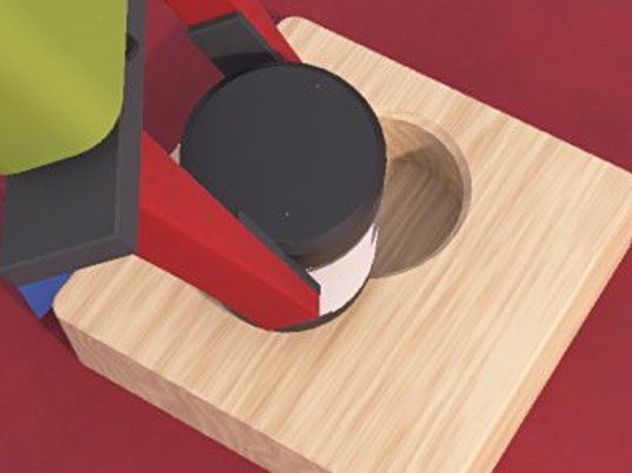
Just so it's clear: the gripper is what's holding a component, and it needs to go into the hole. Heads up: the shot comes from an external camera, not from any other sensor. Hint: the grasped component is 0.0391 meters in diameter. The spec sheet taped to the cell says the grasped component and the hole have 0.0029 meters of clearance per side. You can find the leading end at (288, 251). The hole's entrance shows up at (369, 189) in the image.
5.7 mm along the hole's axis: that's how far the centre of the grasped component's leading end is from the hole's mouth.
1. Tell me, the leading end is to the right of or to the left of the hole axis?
Left
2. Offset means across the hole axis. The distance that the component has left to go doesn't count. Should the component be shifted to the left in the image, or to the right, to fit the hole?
It should be shifted to the right.
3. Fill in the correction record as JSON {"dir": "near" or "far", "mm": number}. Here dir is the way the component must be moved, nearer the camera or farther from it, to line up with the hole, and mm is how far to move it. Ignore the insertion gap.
{"dir": "far", "mm": 16}
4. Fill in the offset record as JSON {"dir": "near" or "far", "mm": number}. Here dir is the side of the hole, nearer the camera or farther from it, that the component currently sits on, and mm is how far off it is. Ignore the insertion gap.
{"dir": "near", "mm": 16}
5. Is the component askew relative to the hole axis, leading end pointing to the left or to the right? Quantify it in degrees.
3.5° left
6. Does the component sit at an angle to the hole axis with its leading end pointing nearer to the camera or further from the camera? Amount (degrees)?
14.5° further
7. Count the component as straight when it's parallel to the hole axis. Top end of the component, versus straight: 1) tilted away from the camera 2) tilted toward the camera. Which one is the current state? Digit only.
2
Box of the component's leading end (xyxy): [210, 178, 364, 325]
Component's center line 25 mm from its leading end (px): (286, 218)
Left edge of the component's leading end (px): (211, 263)
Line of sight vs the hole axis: 32.2°
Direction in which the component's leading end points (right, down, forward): [-0.10, 0.32, 0.94]
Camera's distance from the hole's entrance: 37.0 cm
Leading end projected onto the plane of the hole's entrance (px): (291, 263)
